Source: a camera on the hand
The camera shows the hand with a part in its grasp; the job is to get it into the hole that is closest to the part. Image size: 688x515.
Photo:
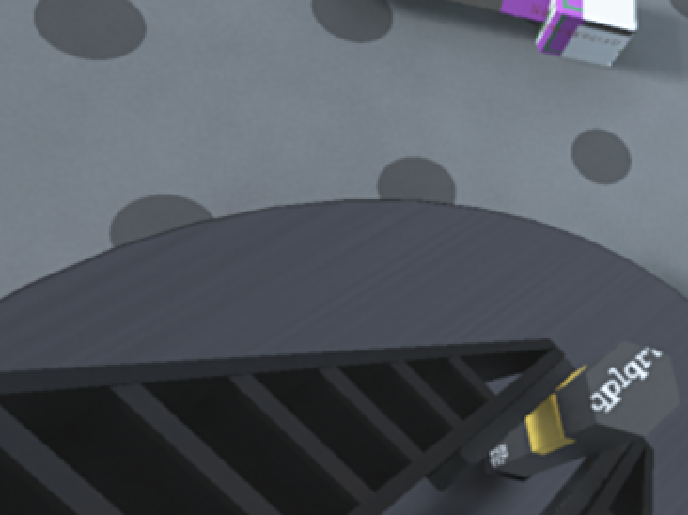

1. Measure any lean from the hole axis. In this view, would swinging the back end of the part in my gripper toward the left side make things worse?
Yes
